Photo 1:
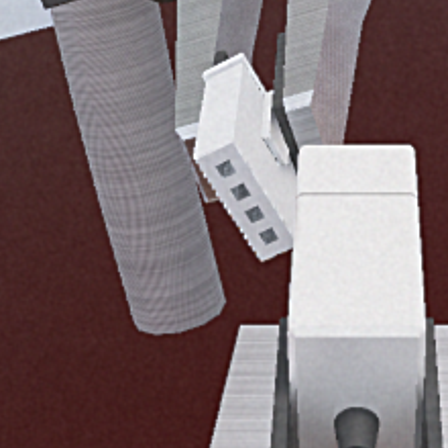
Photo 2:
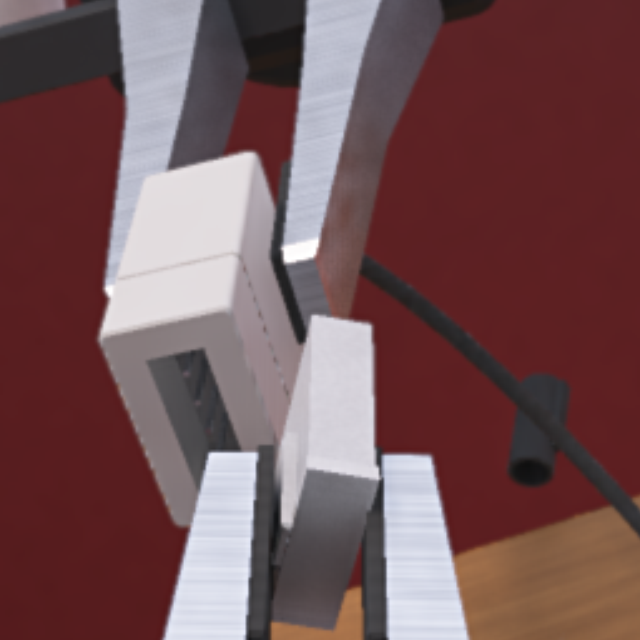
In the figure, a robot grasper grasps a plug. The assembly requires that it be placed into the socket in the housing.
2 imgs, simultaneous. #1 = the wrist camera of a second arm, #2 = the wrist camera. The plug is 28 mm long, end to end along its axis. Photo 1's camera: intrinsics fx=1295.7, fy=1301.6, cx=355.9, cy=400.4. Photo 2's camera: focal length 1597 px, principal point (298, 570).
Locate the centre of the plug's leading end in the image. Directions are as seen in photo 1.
(247, 203)
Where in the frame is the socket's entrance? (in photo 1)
(356, 231)
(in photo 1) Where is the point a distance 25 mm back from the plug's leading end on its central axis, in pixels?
(255, 126)
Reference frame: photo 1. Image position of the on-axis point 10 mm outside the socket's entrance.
(356, 194)
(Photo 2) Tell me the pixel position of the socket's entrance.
(201, 424)
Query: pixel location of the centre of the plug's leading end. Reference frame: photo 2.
(323, 389)
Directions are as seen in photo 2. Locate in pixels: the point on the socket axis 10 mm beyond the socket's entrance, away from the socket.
(192, 473)
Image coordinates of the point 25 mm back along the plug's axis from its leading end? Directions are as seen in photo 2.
(321, 532)
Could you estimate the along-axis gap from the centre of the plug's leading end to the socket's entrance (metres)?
0.003 m
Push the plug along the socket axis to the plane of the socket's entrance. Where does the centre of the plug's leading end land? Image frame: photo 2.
(324, 376)
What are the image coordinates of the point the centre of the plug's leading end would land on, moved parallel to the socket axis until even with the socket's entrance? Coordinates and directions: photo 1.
(246, 213)
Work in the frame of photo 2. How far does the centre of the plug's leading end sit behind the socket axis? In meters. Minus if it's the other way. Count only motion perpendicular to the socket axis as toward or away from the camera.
-0.009
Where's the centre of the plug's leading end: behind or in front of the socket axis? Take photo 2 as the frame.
In front
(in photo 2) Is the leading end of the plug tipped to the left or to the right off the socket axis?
Left
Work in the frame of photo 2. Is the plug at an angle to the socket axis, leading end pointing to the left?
Yes
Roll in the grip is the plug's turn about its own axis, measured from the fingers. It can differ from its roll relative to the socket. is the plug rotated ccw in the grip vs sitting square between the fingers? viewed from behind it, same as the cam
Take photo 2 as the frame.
no
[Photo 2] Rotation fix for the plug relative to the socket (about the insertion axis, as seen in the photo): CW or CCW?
CCW
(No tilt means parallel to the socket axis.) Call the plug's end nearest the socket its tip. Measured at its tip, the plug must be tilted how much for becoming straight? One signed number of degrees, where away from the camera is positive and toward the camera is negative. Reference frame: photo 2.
+2.7°
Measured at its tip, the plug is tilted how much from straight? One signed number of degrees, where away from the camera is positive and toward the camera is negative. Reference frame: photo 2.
-2.7°
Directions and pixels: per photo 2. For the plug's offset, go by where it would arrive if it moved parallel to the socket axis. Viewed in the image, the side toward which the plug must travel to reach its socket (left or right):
Left
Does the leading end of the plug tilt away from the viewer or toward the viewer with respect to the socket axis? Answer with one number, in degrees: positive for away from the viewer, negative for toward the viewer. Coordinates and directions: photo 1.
-3.4
